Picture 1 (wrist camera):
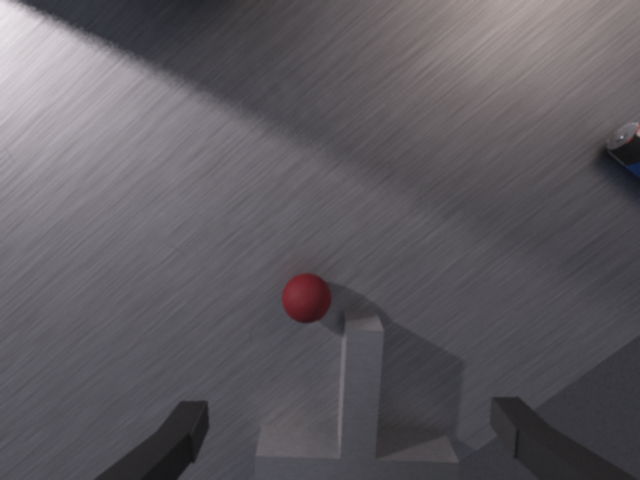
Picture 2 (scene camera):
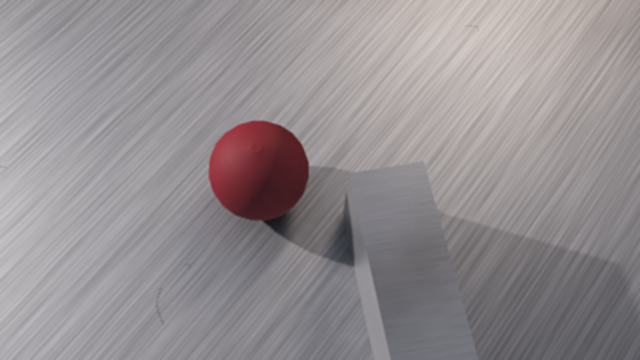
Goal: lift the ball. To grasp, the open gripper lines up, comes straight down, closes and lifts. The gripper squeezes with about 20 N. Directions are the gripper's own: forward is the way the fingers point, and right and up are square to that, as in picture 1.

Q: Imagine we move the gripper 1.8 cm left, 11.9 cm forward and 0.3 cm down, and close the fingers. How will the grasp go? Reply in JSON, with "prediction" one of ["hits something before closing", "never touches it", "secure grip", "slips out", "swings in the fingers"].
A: {"prediction": "secure grip"}
